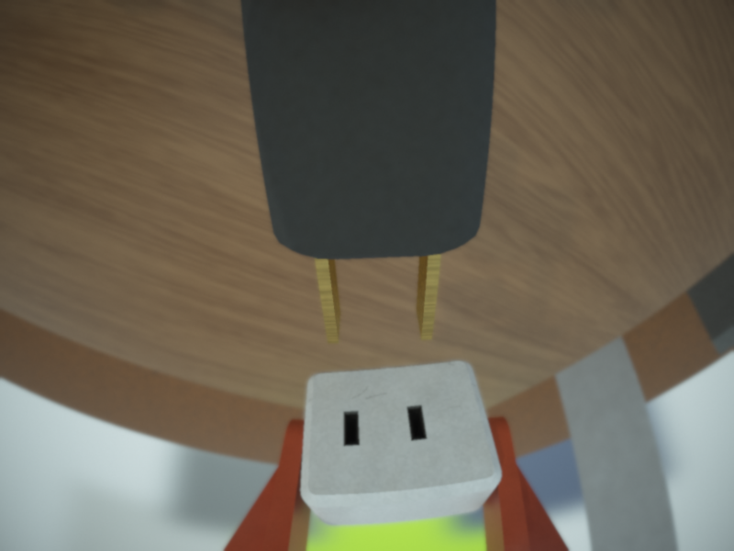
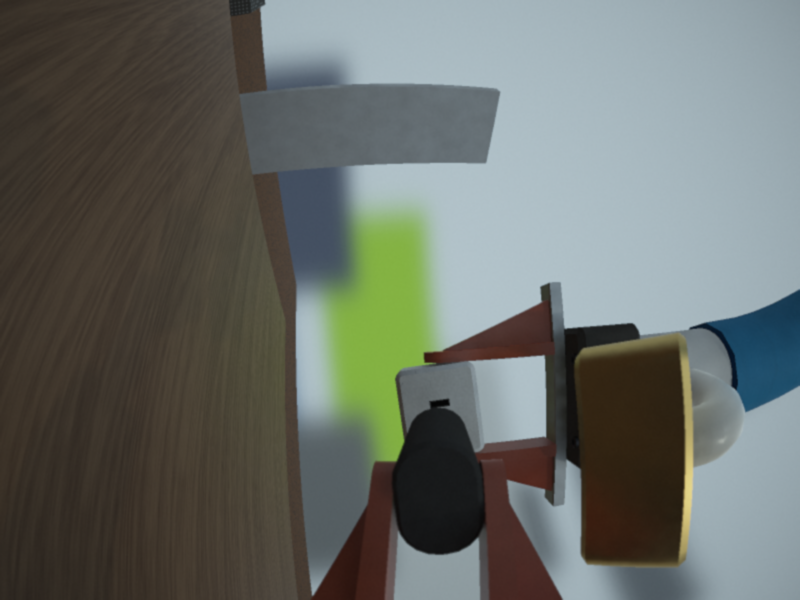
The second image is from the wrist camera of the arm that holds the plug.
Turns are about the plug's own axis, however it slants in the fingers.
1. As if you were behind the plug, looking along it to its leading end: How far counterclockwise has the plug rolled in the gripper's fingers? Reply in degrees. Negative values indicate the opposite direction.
5
